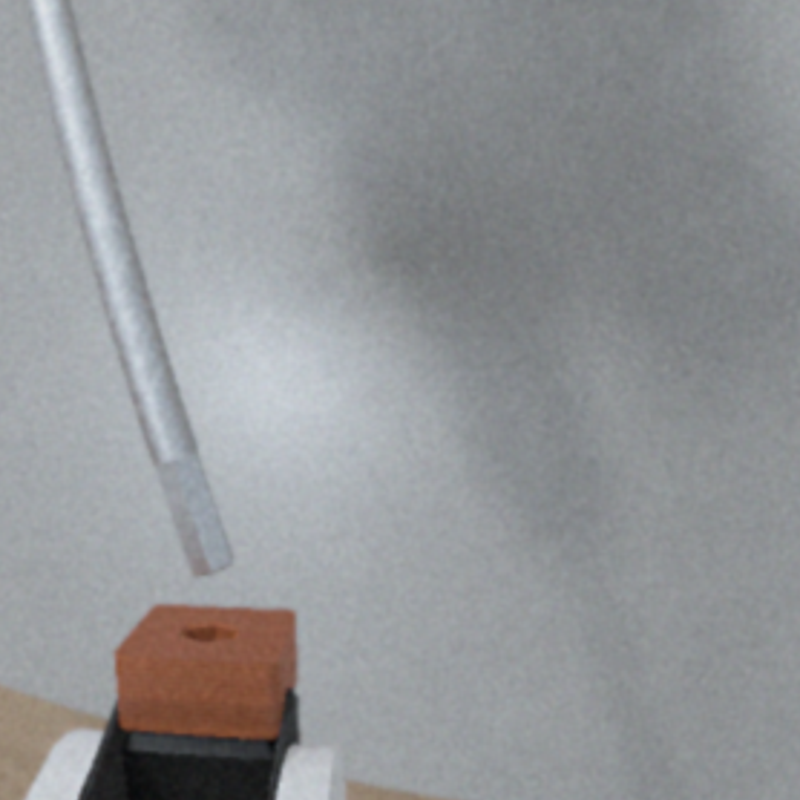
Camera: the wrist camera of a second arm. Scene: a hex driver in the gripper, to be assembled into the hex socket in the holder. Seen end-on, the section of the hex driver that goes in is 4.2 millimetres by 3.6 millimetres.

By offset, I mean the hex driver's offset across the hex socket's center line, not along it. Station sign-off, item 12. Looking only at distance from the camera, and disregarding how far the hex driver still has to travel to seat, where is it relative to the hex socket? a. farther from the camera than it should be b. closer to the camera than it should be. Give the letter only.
a
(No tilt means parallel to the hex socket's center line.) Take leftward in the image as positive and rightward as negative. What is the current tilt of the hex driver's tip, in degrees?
-17.3°
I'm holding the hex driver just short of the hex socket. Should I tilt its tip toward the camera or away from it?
Away from the camera.
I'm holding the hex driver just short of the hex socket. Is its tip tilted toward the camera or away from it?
Toward the camera.
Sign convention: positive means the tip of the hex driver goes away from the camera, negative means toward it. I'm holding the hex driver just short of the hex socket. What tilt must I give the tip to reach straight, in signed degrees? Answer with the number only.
4.6
